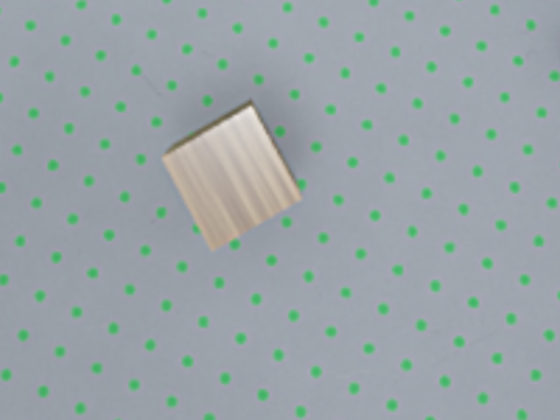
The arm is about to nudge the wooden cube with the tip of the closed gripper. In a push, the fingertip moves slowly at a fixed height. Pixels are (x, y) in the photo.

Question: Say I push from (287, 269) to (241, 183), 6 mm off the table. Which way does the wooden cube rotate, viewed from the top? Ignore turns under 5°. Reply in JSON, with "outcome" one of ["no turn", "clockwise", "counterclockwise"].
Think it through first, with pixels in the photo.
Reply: In the photo, it goes mostly up.
The center of mass is at (232, 170). Projected to the push's height, it's at (233, 165).
The push's line passes through the center of mass.
Pushing up, through the center of mass, slides it with almost no turn.
Answer: {"outcome": "no turn"}
